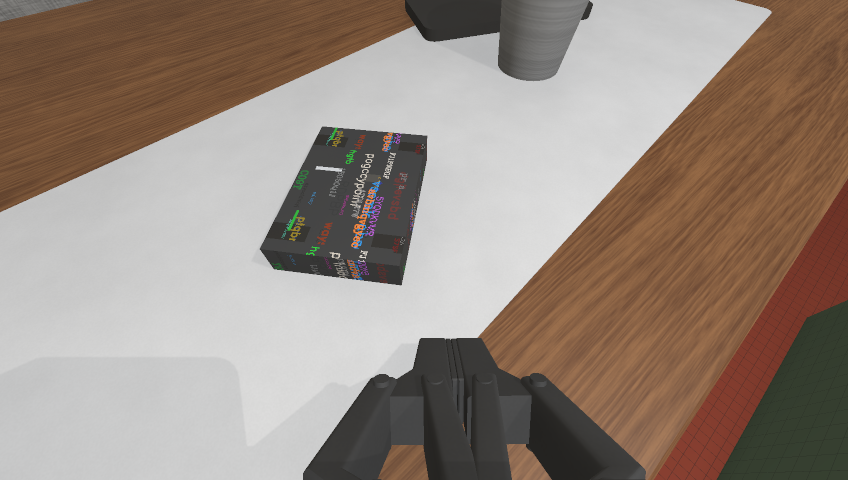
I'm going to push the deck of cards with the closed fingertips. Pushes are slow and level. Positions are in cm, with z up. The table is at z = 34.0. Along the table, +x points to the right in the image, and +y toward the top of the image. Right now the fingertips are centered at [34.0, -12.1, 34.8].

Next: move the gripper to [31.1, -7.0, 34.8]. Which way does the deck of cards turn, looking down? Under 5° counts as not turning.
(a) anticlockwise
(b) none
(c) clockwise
b
